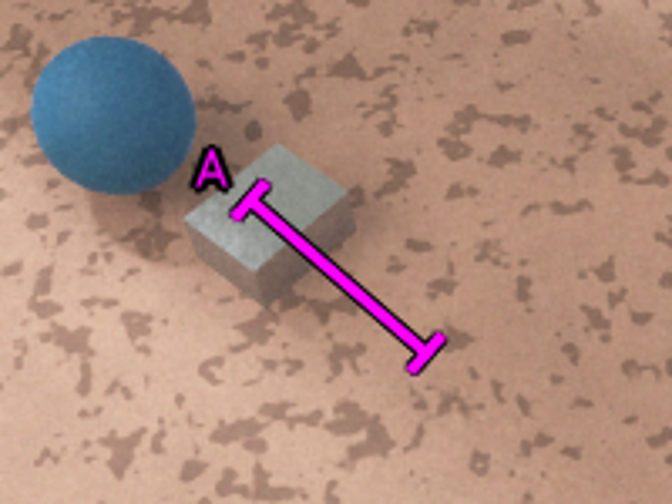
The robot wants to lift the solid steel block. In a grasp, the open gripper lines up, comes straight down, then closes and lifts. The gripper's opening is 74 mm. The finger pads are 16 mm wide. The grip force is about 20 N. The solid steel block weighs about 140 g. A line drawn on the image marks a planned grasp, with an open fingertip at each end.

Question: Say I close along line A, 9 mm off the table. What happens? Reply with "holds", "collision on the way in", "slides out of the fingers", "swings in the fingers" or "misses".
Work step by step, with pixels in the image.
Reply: Open fingertips: (250, 200) and (426, 353)
Way in: a finger hits the solid steel block at (263, 165).
Answer: collision on the way in
